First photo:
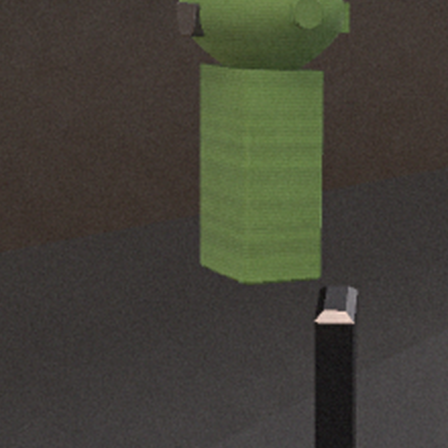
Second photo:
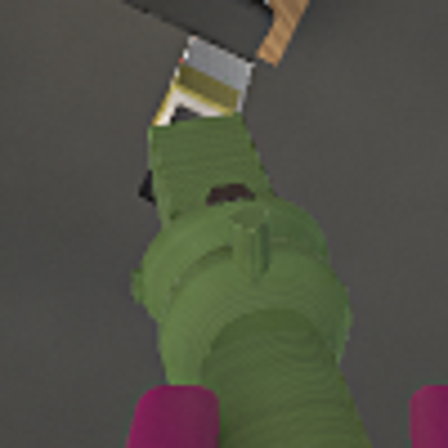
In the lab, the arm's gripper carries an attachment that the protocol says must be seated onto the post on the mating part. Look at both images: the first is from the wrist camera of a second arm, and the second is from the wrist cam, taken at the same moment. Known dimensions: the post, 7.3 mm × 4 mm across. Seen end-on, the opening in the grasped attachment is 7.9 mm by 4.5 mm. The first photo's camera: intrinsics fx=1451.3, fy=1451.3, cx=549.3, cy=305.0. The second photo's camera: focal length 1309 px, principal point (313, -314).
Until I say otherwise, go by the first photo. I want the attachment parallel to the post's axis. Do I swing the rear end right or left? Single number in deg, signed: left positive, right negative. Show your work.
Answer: Leading end at (259, 273)
20 mm back along its center line: (261, 75)
If it were straight, that would be at (255, 87)
The difference has a component of 4.8 px right
At about 10.41 px/mm, that's 4.8 / 10.41 = 0.5 mm
Its rear end leans asin(0.5 / 20) = 1° that way, so its leading end points left
=> +1
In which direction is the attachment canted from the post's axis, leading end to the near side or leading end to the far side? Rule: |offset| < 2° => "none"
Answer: Near side
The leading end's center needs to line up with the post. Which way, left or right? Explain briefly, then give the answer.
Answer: Leading end at (259, 273), post at (336, 298)
Gap along the axis ≈ 2.4 mm
Pushed straight on, it lands at (260, 294)
Its miss has a component of 75.8 px left
Scale that way ≈ 9.81 px/mm
Offset = 75.8 / 9.81 = 7.7 mm
=> Right
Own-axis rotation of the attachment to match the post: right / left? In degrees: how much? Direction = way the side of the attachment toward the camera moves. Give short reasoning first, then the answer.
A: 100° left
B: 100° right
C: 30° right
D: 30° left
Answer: Across its leading end, its midline runs from (221, 275) to (297, 270)
Matched to the post, that would run from (218, 271) to (301, 274)
So it's rolled about 30° right
=> D
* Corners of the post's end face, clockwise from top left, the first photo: (327, 285), (348, 286), (345, 311), (323, 310)
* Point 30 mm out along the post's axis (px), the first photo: (336, 15)
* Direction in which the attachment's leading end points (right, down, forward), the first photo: [-0.04, 0.98, 0.20]
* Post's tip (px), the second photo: (169, 197)
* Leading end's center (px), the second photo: (197, 149)
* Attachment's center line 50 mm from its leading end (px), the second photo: (282, 415)
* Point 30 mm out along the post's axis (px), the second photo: (129, 309)
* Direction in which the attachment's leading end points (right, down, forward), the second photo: [-0.23, -0.12, 0.96]
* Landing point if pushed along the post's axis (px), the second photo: (199, 143)
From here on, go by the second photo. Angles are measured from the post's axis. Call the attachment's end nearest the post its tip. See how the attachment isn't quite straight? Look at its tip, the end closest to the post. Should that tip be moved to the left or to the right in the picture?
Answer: Right
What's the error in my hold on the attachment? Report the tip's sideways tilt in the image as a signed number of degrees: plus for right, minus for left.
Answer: -17°
